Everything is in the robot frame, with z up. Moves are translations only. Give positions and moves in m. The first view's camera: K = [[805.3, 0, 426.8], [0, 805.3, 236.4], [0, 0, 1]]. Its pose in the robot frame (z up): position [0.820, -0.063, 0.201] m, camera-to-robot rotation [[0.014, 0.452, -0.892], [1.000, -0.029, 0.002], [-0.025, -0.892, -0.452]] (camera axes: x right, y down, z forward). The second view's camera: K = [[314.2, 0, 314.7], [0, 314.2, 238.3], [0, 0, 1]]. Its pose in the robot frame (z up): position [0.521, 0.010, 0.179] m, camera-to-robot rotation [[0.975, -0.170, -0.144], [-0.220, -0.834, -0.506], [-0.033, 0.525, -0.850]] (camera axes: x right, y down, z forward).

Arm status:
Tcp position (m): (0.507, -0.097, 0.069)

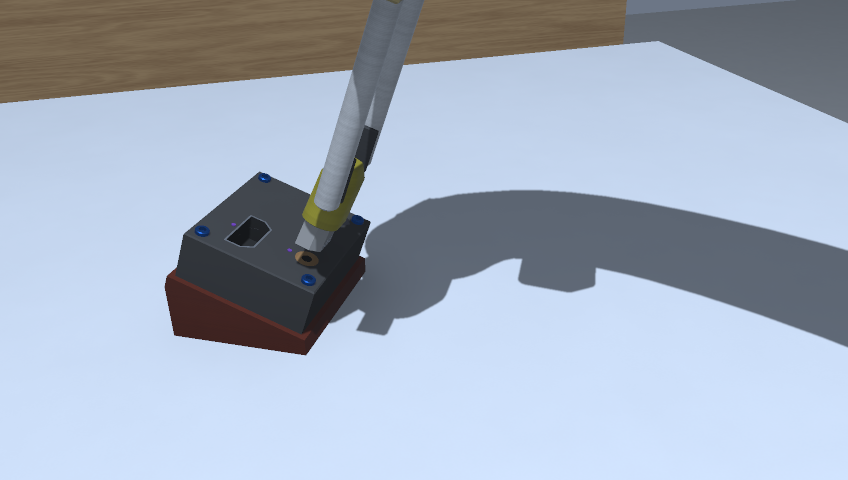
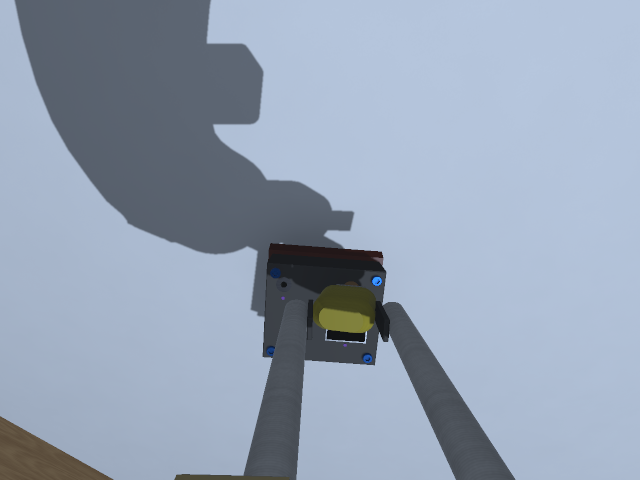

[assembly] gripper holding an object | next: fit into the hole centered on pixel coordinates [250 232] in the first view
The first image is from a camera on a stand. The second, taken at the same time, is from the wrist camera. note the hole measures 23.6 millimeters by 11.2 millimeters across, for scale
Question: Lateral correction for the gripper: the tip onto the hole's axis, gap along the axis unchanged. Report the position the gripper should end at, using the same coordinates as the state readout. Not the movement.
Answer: (0.501, -0.123, 0.079)
